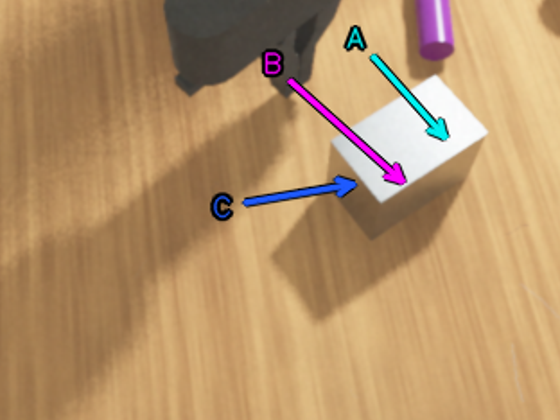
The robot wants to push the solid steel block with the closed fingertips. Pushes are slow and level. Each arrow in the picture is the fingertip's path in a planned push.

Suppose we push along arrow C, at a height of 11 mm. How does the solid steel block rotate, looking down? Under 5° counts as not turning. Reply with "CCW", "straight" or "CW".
straight
